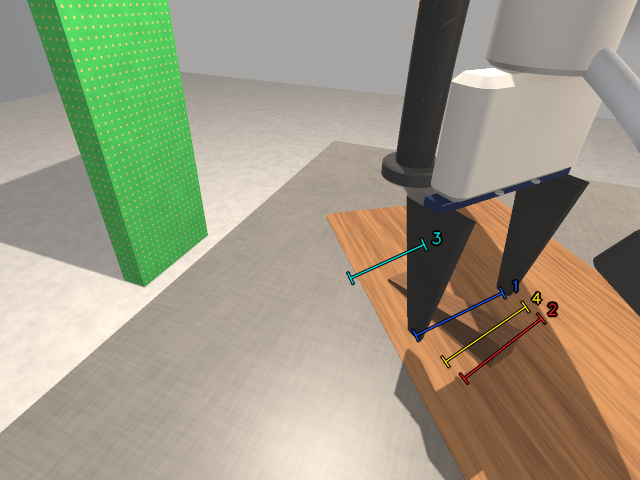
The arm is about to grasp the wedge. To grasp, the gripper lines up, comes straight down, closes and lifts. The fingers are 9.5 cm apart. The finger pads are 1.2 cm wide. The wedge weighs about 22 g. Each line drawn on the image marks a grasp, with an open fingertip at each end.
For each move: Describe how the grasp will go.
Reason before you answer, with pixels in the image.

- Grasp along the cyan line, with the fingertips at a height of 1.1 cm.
Open fingertips: [350, 278] and [424, 244]
Way in: clear.
Between the pads: nothing. They close 4.6 cm to the side of it.
Answer: The fingers miss it, and close on air.
